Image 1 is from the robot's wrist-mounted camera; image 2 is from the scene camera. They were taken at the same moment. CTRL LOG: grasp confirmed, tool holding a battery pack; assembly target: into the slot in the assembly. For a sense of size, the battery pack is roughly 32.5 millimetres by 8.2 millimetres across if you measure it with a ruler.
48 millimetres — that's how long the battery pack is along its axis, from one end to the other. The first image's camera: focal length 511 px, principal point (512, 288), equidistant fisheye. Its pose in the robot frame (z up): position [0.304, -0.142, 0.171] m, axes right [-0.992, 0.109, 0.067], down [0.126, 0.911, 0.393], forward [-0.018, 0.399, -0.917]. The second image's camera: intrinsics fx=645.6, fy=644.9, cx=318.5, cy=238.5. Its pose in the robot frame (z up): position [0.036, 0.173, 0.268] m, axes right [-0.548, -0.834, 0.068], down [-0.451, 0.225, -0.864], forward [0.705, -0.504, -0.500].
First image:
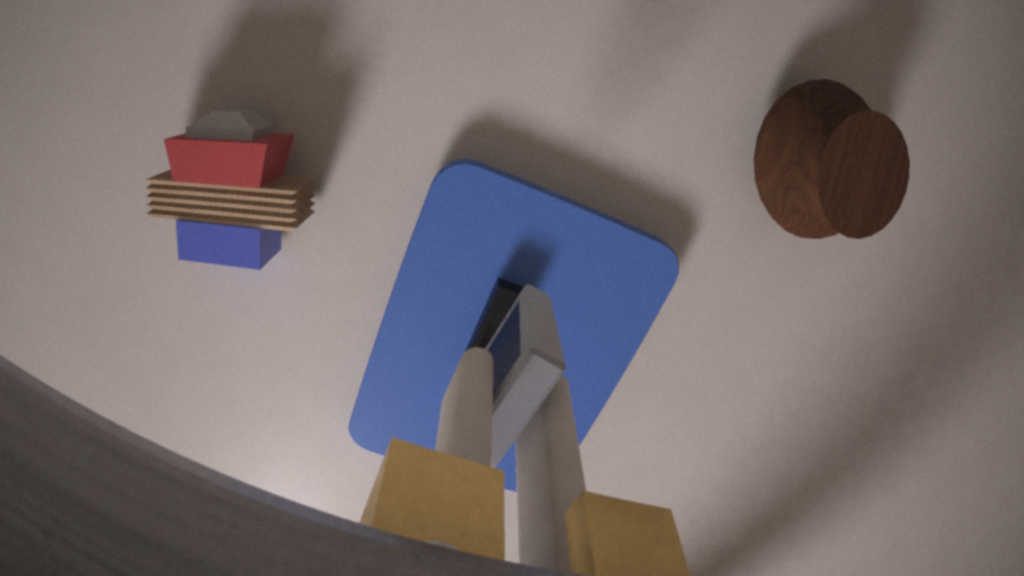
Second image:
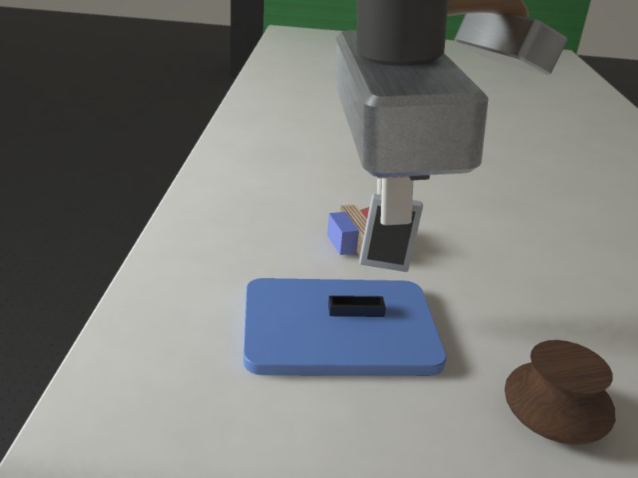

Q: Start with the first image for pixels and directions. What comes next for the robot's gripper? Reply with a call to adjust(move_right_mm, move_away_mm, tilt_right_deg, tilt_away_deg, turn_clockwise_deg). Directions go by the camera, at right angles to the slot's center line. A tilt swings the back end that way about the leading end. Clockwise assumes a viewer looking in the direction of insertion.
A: adjust(-4.4, 14.9, 4, 8, -8)
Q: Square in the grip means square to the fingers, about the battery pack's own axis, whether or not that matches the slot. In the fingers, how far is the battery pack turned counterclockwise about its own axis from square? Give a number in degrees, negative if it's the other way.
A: -8
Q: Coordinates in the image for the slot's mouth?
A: (495, 338)
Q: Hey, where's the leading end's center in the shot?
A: (509, 336)
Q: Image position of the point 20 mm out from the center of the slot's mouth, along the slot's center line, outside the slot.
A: (498, 370)
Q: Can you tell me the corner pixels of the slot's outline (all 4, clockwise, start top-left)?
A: (501, 293), (526, 302), (489, 380), (466, 373)
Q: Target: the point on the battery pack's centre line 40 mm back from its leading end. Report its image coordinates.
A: (507, 403)
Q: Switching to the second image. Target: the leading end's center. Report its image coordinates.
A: (383, 266)
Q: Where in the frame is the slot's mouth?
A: (357, 301)
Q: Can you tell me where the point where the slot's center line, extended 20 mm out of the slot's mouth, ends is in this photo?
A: (360, 276)
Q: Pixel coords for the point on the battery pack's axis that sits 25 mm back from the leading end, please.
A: (390, 231)
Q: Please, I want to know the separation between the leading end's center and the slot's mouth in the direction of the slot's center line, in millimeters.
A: 26.0 mm
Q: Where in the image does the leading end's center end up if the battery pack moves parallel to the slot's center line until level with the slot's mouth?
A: (378, 298)
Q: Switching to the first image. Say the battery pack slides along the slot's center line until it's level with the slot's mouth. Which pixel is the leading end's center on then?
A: (504, 298)
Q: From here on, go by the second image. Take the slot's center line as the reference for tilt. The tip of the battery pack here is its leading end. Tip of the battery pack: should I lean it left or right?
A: Right.
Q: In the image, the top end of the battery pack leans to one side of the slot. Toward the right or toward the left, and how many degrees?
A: Toward the right, 4°
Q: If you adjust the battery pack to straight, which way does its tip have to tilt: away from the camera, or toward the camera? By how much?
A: Away from the camera, 8 degrees
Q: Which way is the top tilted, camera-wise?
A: Away from the camera.
